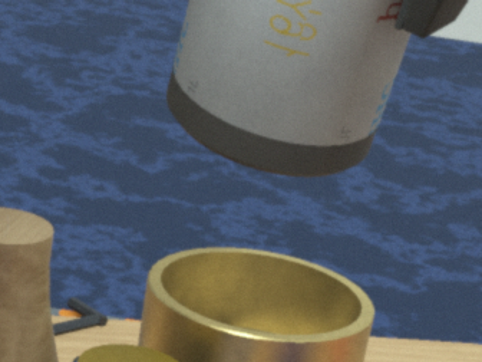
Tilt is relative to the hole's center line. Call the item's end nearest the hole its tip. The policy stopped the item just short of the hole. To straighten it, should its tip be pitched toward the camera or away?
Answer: Its tip should be pitched toward the camera.
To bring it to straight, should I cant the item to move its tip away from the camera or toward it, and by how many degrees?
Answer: Tip toward the camera, 10.4°
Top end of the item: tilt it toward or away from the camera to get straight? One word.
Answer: away
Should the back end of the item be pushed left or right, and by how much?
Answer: Left, 6.4°
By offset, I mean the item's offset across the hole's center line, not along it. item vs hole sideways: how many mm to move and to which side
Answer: 6.2 mm, right
